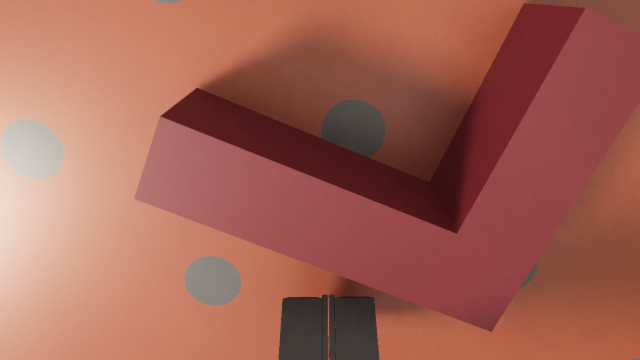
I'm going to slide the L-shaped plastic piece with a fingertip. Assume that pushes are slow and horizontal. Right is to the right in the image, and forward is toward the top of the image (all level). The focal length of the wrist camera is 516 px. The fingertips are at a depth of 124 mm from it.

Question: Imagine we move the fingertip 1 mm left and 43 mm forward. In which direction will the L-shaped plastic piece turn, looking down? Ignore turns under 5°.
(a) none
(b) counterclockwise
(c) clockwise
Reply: c

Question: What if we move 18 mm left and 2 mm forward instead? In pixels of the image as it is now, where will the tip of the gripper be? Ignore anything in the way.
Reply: (255, 313)

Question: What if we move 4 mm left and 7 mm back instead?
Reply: (310, 345)

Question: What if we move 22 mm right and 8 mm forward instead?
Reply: (420, 295)
